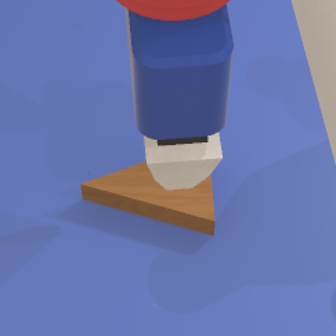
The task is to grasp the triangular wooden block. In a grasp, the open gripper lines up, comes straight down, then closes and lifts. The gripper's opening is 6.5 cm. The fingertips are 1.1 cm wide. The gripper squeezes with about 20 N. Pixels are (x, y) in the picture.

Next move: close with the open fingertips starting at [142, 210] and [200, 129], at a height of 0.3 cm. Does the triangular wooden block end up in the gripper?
No
